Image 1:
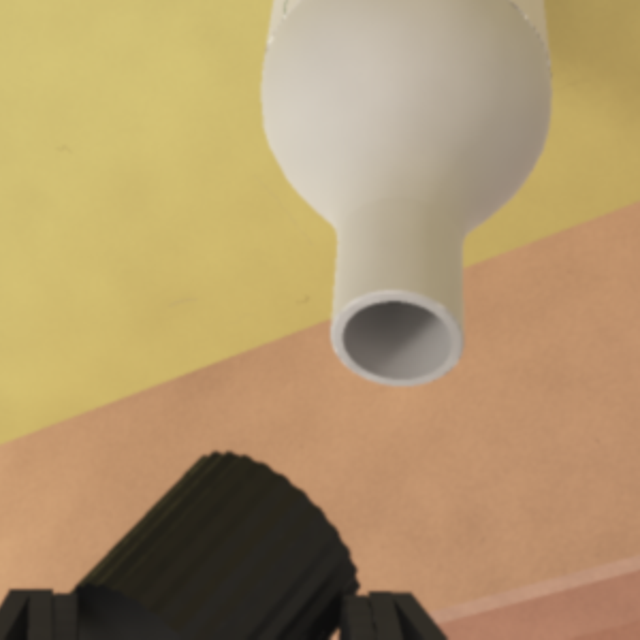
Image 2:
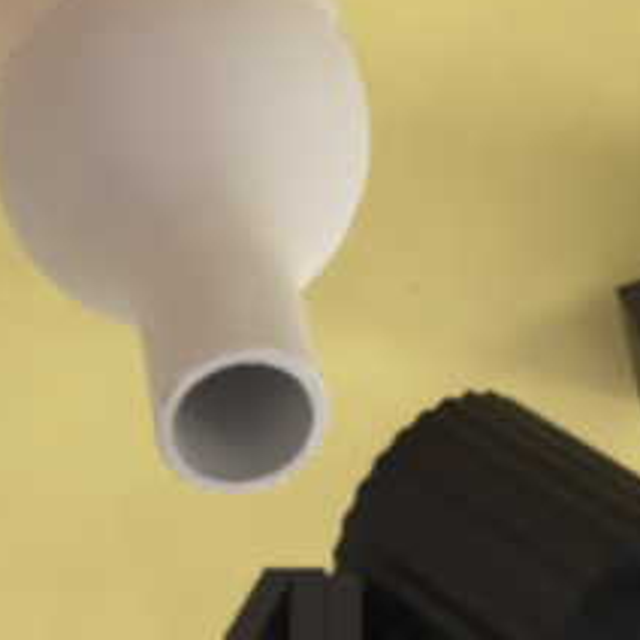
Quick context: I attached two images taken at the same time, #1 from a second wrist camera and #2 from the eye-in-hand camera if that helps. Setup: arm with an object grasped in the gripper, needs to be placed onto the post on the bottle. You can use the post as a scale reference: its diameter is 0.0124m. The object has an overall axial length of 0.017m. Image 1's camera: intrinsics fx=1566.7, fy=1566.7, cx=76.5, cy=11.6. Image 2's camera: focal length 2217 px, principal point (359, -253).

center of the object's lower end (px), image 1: (272, 535)
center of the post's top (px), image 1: (396, 341)
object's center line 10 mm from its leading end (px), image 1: (201, 615)
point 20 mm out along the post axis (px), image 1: (392, 510)
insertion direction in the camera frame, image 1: [0.19, -0.54, 0.82]
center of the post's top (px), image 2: (243, 423)
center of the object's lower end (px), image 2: (439, 527)
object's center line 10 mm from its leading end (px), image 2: (555, 606)
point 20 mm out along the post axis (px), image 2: (287, 625)
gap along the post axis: 20 mm
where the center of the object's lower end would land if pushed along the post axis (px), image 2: (377, 338)
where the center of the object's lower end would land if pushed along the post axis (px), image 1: (289, 370)
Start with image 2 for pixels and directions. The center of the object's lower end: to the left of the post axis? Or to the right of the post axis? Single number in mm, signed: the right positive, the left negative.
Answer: 11
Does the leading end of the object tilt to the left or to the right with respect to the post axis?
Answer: left
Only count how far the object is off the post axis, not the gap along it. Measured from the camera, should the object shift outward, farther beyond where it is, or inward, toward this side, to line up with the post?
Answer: Outward
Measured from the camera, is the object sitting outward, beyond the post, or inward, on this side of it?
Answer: Inward
